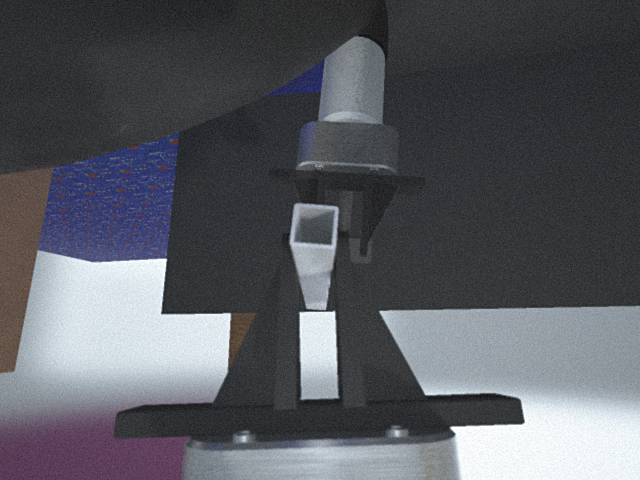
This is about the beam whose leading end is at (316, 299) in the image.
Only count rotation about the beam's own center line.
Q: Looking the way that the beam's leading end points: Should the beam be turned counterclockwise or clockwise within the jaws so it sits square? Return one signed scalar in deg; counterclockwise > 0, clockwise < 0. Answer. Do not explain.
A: 7
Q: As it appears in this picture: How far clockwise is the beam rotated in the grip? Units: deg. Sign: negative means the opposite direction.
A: 7
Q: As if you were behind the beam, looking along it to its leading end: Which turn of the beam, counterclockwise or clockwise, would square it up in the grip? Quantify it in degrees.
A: 7° counterclockwise
